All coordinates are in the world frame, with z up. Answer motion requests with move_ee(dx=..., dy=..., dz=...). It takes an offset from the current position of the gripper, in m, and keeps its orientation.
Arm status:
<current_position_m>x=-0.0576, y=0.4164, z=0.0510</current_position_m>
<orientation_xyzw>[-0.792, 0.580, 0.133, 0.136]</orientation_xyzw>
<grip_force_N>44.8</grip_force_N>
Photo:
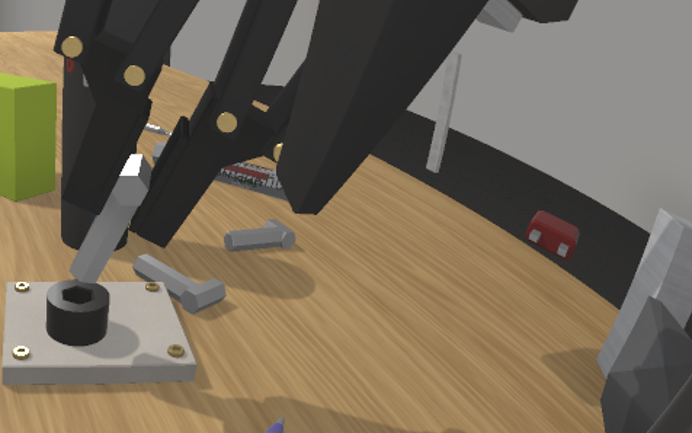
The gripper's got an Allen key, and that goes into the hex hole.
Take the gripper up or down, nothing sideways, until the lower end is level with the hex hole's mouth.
move_ee(dx=0.0000, dy=0.0000, dz=-0.0101)
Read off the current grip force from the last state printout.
44.8 N
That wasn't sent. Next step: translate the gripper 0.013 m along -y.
move_ee(dx=0.0000, dy=-0.0130, dz=0.0000)
